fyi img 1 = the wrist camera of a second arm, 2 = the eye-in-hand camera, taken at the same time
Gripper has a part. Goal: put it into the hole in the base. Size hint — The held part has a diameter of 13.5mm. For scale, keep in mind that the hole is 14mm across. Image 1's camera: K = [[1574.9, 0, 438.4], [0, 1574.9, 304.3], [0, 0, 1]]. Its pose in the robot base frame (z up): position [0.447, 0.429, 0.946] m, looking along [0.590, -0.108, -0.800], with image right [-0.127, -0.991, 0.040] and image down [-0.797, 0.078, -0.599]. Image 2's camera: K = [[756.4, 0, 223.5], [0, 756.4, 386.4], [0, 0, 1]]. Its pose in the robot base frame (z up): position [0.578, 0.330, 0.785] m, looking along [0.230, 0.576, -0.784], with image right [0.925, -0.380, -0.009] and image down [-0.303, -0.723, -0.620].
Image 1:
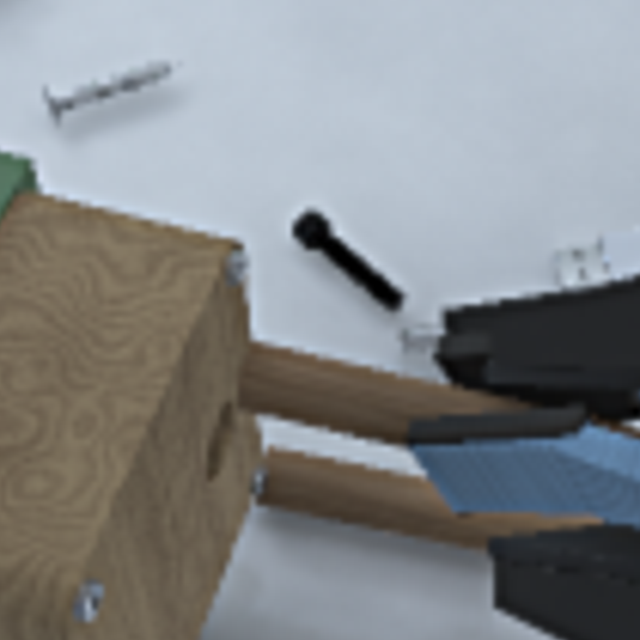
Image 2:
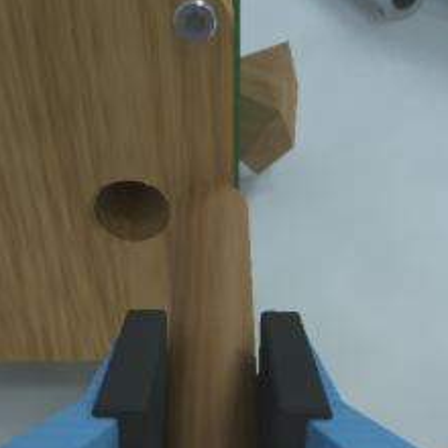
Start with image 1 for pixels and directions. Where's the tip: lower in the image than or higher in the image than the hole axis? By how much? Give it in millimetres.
Higher, 13 mm
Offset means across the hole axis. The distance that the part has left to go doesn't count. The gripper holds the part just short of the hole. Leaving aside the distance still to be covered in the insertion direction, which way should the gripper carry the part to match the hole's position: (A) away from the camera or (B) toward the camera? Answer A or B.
B
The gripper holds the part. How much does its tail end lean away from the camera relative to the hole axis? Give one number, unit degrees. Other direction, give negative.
0
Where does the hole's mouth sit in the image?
(221, 440)
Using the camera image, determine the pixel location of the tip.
(248, 375)
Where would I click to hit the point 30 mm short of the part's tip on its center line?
(401, 411)
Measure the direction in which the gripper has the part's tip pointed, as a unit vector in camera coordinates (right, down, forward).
[-0.97, -0.22, 0.12]
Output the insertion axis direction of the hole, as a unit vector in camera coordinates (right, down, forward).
[-0.96, -0.23, 0.13]
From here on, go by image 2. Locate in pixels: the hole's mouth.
(131, 215)
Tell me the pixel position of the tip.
(211, 212)
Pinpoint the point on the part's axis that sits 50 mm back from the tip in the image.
(212, 438)
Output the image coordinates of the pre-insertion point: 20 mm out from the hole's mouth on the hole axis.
(122, 292)
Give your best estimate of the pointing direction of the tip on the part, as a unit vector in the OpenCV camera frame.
[-0.01, -0.78, 0.63]
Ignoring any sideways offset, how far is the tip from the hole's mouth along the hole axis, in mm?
0 mm
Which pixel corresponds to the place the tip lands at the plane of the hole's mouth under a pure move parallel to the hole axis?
(211, 211)
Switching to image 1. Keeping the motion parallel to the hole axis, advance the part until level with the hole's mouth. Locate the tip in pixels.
(247, 375)
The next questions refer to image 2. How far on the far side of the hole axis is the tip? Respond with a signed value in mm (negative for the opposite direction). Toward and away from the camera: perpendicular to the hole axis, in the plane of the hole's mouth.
-3
